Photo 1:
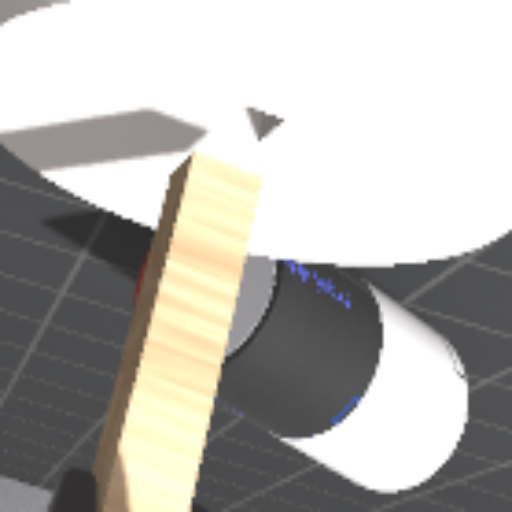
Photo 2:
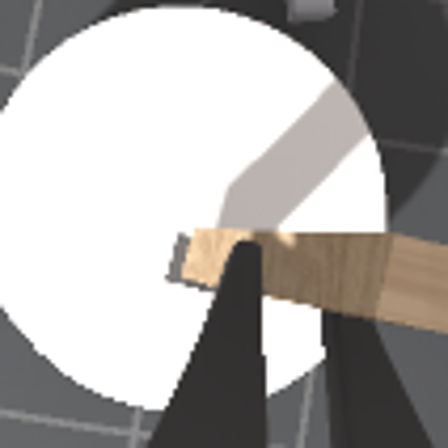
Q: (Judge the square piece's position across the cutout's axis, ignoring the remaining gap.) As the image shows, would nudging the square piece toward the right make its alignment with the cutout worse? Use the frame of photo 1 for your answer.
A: No
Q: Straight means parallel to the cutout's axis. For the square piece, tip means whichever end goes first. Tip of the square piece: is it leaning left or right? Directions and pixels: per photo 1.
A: Right.
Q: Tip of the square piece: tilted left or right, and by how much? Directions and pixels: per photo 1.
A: Right by 2°
